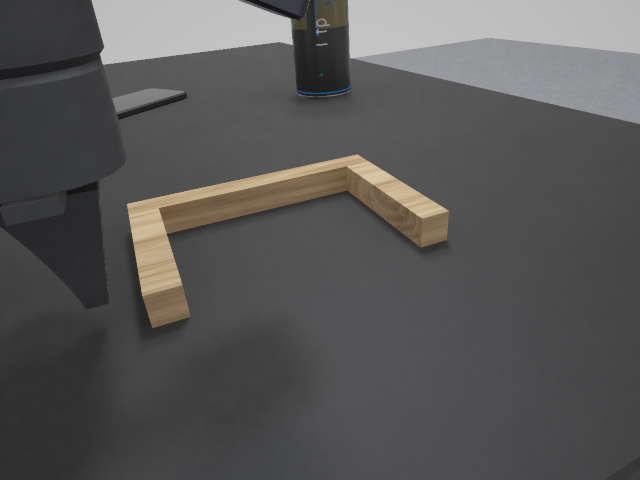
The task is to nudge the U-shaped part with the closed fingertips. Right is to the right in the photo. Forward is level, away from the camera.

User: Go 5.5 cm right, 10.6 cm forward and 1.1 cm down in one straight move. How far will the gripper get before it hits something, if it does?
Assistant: About 1.8 cm
